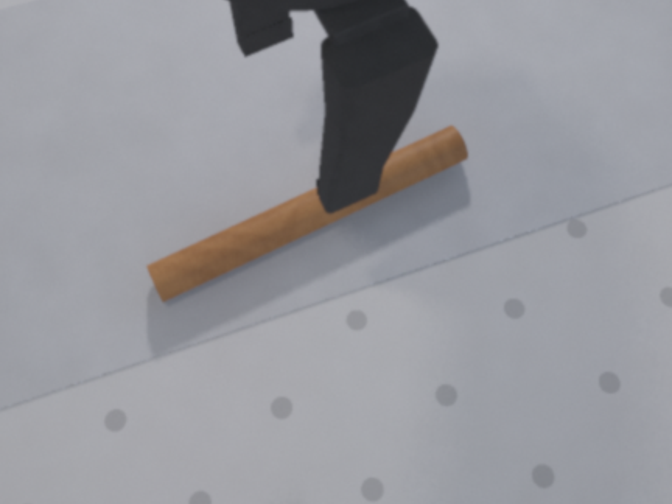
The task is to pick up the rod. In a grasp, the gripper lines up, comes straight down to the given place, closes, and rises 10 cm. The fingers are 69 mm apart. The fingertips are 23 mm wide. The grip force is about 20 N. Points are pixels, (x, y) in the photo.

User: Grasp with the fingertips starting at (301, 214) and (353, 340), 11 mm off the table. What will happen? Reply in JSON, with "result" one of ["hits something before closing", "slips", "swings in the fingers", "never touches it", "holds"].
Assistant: {"result": "hits something before closing"}
